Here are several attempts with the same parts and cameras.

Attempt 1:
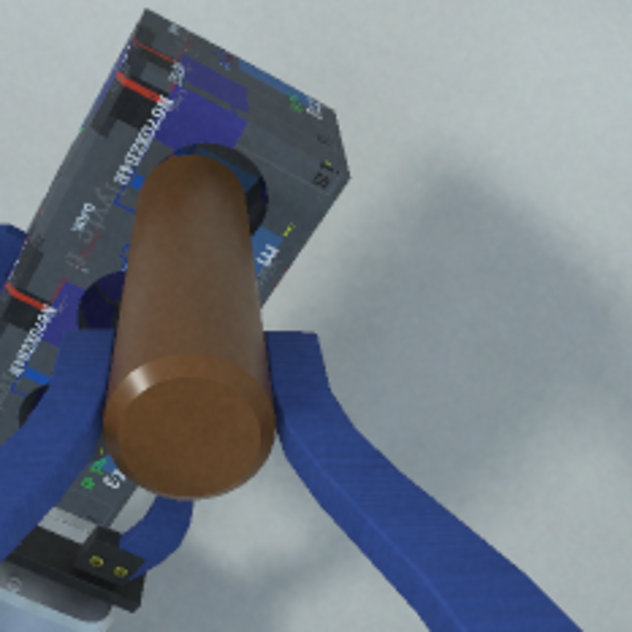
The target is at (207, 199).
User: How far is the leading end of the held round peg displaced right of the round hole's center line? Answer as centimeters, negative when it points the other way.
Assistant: -0.30

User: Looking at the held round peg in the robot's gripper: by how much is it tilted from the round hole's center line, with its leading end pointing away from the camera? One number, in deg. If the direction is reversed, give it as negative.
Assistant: 6

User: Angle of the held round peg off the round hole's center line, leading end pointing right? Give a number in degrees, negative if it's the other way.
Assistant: -2

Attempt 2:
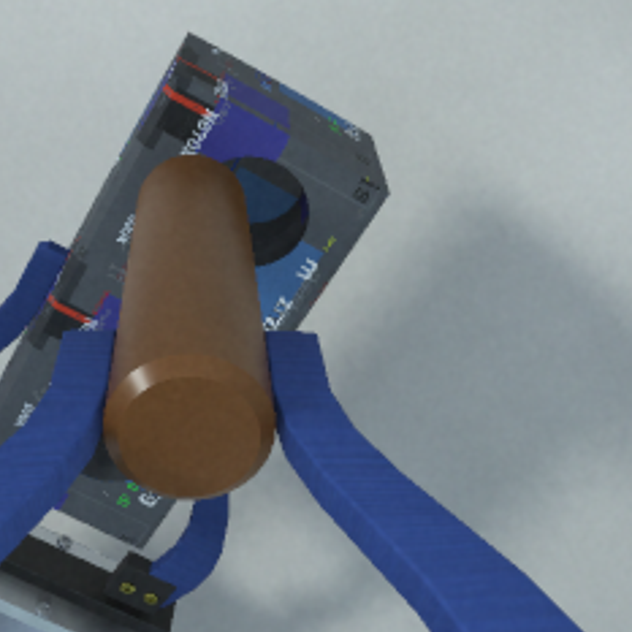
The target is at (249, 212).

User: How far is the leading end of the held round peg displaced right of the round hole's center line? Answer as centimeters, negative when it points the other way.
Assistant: -1.19

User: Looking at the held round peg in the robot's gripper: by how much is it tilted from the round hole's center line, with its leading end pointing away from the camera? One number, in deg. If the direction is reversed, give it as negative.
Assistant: 2

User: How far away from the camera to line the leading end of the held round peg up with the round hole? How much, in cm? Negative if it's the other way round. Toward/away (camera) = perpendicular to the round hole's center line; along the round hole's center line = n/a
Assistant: 0.27

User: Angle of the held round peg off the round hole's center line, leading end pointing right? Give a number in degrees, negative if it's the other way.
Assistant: -4

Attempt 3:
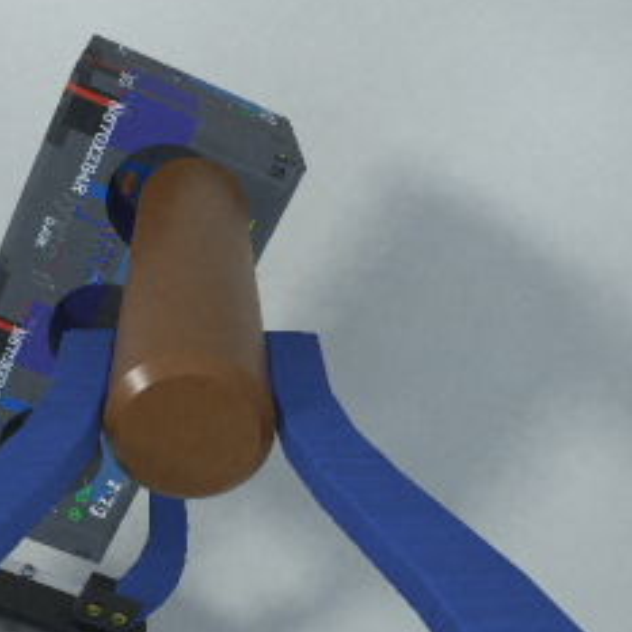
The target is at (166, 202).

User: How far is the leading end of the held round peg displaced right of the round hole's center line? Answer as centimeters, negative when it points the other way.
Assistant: 0.52

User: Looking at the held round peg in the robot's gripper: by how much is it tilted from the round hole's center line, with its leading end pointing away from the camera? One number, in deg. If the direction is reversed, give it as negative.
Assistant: 0

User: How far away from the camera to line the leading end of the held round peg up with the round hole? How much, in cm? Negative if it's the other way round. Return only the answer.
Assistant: 0.04

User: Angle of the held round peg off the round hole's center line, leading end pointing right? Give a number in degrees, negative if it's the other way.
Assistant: 0

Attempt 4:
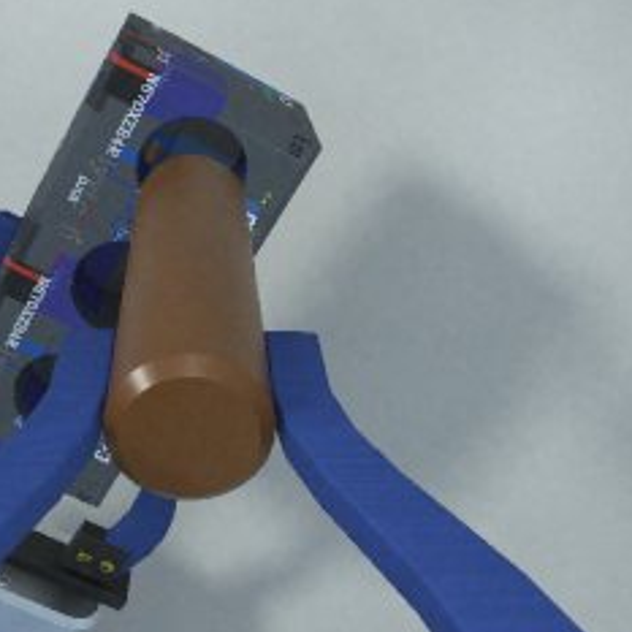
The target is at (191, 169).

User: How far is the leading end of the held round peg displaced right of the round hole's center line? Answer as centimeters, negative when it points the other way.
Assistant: 0.00

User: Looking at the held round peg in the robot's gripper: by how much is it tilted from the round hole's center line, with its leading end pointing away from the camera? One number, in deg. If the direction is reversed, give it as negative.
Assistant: 0

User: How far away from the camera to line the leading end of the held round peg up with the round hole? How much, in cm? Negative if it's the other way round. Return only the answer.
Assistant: 0.00

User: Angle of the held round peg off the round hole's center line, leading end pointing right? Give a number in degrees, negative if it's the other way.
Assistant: 0

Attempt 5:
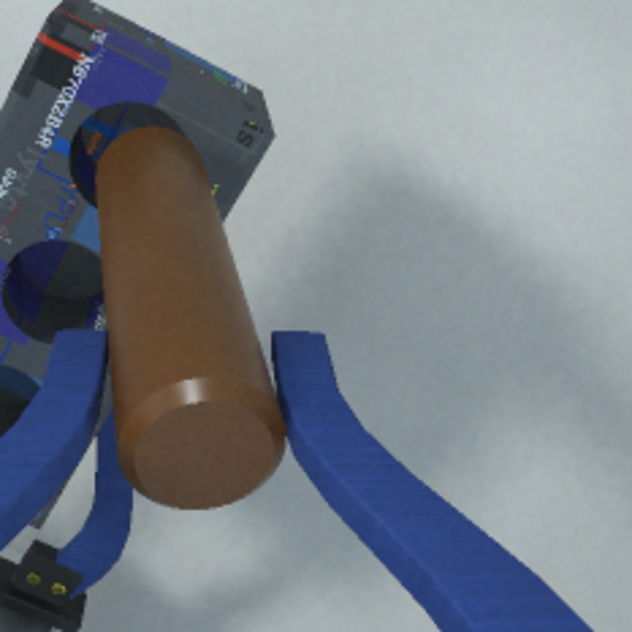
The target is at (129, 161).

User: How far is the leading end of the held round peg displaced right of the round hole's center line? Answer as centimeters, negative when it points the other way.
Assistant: 0.42

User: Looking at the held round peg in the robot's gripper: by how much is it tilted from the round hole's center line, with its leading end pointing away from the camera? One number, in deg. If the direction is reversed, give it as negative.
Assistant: -5

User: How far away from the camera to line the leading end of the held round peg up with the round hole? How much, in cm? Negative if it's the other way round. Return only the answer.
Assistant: -0.10

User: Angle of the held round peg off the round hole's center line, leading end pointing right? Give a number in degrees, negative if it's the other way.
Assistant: -8

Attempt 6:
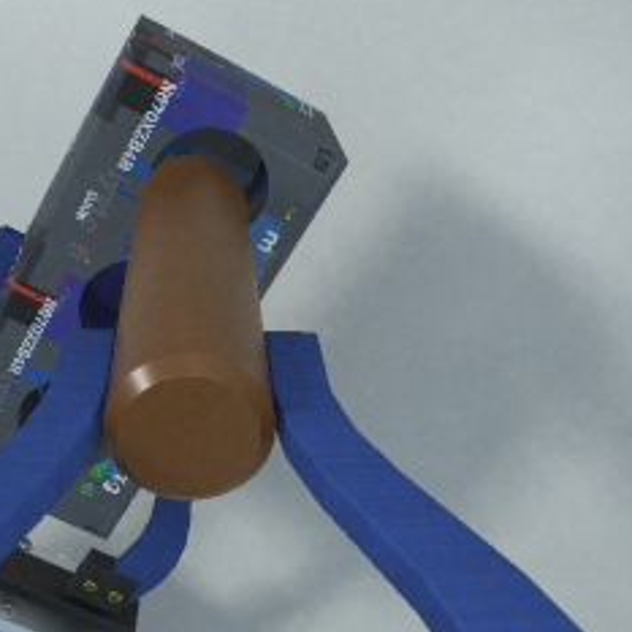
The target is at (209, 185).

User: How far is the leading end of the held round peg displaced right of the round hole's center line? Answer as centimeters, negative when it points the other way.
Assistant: -0.36

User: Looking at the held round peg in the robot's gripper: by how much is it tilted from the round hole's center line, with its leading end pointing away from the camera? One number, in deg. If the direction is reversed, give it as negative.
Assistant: 0

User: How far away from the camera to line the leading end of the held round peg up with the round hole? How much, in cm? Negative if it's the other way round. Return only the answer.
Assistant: -0.16

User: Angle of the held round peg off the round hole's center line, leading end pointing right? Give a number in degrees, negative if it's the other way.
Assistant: 0

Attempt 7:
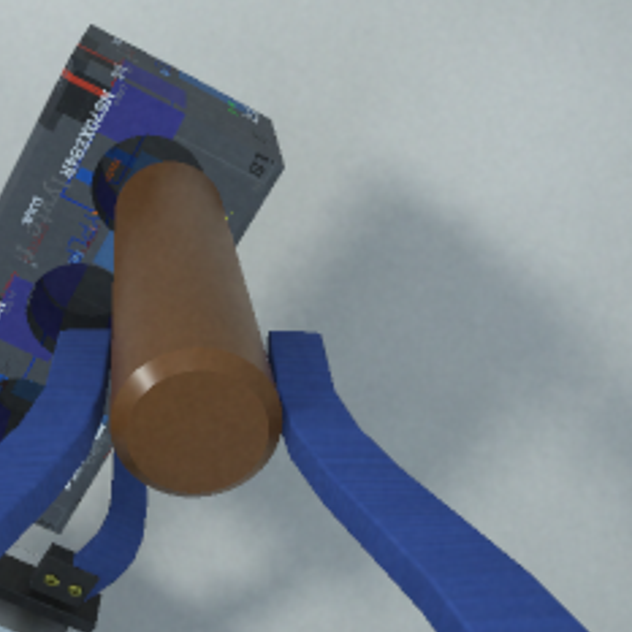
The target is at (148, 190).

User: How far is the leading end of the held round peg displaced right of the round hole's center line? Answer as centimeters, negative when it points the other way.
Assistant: 0.45

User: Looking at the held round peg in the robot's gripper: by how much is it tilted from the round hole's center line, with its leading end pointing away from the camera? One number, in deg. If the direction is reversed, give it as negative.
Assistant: 2

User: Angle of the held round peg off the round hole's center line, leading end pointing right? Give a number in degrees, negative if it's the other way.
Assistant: -4

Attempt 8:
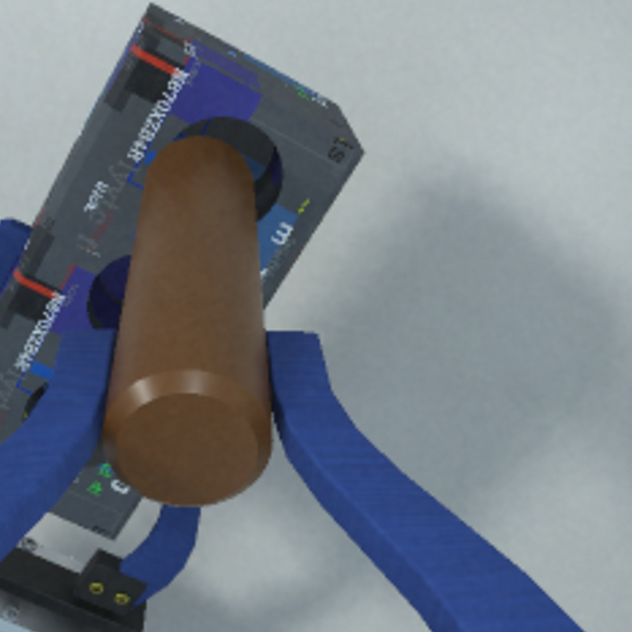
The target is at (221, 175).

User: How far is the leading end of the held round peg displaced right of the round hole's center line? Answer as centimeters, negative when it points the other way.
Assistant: -0.46

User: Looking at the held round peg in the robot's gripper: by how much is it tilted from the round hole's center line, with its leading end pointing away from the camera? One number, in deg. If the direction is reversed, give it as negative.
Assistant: -4

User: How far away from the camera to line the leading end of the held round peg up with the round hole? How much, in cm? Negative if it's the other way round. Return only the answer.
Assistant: -0.08

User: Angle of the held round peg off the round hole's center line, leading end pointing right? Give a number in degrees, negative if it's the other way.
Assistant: 1
